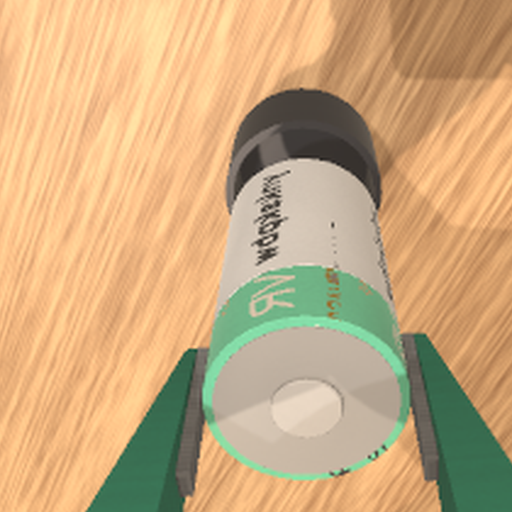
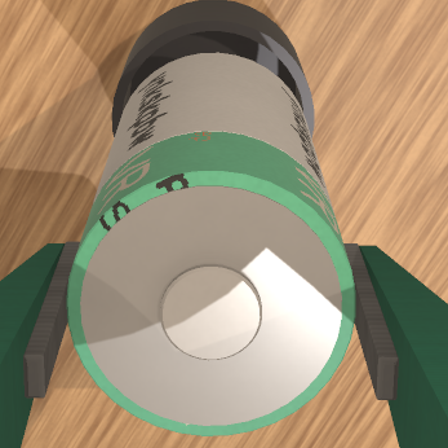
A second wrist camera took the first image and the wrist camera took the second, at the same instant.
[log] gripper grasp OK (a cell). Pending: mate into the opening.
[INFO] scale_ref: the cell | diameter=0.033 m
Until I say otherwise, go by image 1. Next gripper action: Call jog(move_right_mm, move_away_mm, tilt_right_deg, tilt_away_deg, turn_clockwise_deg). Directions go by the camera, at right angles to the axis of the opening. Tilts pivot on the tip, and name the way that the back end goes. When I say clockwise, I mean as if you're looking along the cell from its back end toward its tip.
jog(0.0, -0.1, 0, 0, 0)
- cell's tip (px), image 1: [304, 226]
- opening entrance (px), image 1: [303, 194]
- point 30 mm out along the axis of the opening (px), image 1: [304, 256]
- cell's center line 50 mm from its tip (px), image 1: [306, 362]
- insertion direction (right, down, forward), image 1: [-0.01, -0.48, 0.88]
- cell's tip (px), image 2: [213, 146]
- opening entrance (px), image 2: [213, 120]
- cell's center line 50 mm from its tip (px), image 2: [211, 269]
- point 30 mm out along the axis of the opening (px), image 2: [212, 173]
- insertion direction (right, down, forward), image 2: [0.00, -0.26, 0.97]
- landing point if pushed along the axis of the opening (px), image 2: [213, 120]
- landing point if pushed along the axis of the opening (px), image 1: [303, 195]
